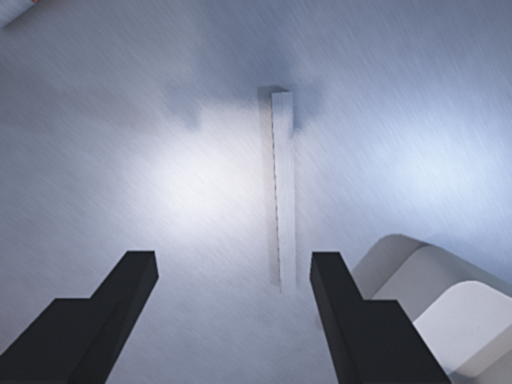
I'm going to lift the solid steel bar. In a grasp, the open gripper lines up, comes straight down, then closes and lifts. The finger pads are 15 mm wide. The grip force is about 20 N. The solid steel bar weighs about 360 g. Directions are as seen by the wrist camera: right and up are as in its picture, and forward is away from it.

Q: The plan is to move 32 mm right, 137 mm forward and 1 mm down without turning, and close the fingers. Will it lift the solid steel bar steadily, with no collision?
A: Yes

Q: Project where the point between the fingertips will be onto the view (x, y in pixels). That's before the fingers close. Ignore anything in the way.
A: (277, 226)

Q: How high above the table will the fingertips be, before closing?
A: 7 mm

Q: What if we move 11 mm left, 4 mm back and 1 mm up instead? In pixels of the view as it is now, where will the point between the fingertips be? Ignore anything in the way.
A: (209, 262)

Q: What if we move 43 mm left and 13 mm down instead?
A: (143, 288)

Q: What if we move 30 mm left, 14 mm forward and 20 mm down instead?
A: (179, 292)

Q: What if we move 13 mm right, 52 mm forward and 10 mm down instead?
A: (259, 256)
